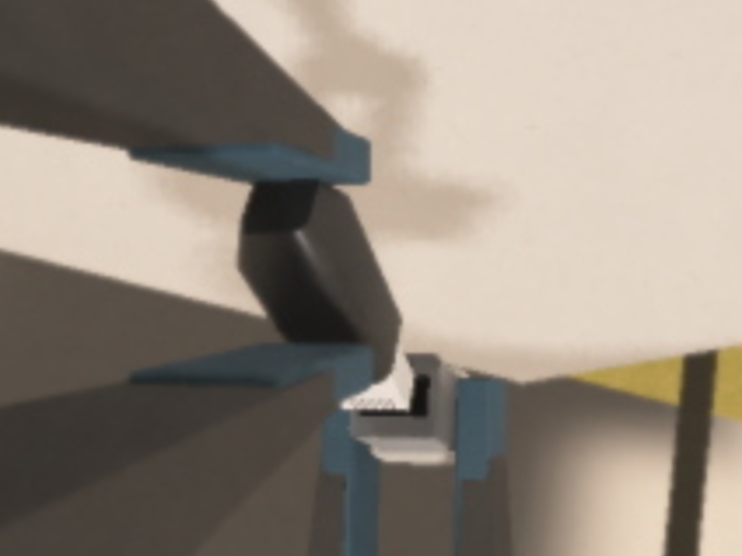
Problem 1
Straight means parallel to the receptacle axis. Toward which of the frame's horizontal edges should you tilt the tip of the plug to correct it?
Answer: Toward the top edge

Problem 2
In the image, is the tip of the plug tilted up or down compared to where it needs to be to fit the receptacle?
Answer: down

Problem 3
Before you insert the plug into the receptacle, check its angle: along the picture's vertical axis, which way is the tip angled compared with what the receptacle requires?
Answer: Down

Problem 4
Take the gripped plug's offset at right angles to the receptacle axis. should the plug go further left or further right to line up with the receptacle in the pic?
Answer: further right

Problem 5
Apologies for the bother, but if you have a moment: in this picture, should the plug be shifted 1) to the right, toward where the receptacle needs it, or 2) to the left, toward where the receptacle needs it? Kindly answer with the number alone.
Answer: 1

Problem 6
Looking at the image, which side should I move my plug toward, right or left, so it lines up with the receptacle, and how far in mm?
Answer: Right, 2.1 mm
